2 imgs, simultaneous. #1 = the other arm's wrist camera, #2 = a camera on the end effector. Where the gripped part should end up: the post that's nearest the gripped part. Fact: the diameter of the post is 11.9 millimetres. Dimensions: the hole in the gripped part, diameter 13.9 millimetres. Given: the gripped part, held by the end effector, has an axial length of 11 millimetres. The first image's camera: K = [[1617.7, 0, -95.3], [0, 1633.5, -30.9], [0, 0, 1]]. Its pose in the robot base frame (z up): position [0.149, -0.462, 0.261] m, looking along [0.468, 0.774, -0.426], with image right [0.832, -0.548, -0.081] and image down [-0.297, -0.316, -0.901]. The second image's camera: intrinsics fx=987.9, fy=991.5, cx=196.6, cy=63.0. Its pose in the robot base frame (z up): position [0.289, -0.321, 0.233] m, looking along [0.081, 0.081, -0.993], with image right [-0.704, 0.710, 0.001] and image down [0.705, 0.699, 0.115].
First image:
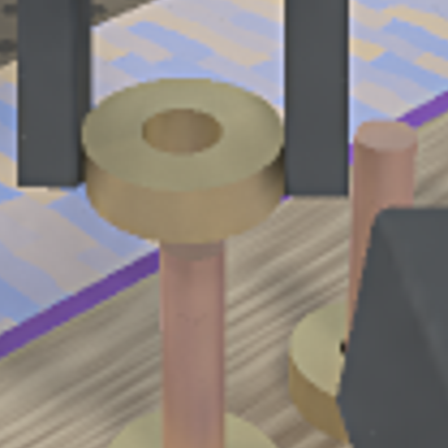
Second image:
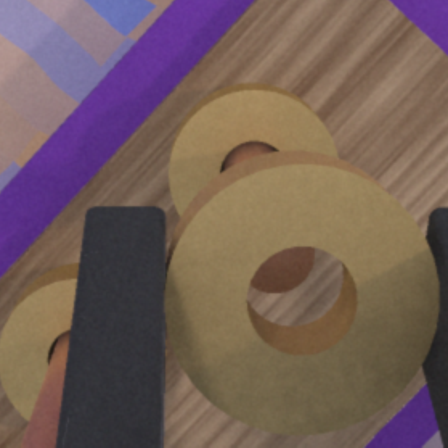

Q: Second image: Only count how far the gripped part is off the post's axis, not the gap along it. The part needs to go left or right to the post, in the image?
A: Left
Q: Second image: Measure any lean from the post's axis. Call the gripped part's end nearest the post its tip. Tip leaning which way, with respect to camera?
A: Away from the camera.
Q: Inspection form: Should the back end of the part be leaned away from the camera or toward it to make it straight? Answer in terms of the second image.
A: The back end should be leaned 2° away from the camera.
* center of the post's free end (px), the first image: (192, 240)
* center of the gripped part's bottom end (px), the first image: (183, 183)
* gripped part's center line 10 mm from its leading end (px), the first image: (182, 135)
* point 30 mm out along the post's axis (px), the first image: (191, 93)
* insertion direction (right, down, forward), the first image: [0.08, 0.90, 0.43]
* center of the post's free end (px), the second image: (274, 254)
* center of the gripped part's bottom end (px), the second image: (292, 276)
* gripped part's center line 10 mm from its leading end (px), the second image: (301, 298)
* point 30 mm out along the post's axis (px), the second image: (294, 332)
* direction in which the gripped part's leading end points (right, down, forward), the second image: [-0.02, -0.07, 1.00]
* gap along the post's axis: 12.6 mm
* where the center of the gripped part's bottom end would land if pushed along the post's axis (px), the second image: (284, 248)
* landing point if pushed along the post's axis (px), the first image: (184, 243)
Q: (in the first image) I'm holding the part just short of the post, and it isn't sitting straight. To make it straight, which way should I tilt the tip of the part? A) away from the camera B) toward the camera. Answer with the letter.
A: B
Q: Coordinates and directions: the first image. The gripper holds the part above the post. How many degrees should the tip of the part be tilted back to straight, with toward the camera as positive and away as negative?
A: +2°
